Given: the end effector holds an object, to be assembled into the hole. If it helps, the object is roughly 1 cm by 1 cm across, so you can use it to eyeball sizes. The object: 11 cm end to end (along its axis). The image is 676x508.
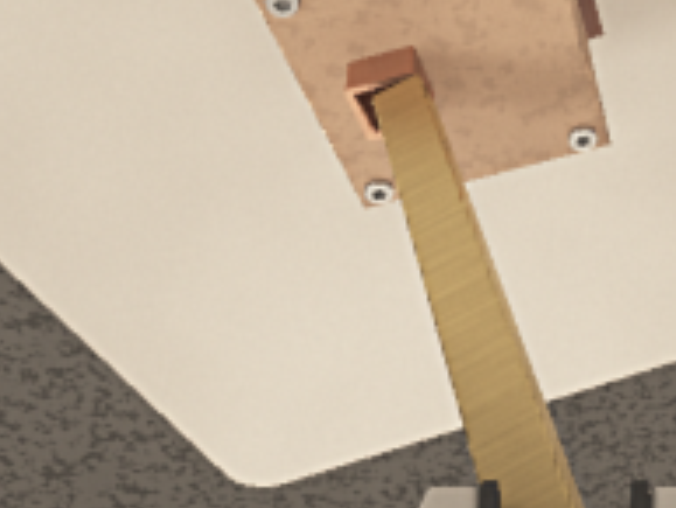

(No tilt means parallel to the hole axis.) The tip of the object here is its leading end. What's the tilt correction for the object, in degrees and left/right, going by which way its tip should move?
12° right

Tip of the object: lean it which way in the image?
Right

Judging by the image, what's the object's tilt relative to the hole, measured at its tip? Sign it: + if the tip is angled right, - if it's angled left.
-12°

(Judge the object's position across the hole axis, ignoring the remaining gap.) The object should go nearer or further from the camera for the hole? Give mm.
Further, 2.2 mm.

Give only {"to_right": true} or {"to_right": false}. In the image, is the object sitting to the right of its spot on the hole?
{"to_right": true}

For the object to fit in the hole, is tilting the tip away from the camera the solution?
No
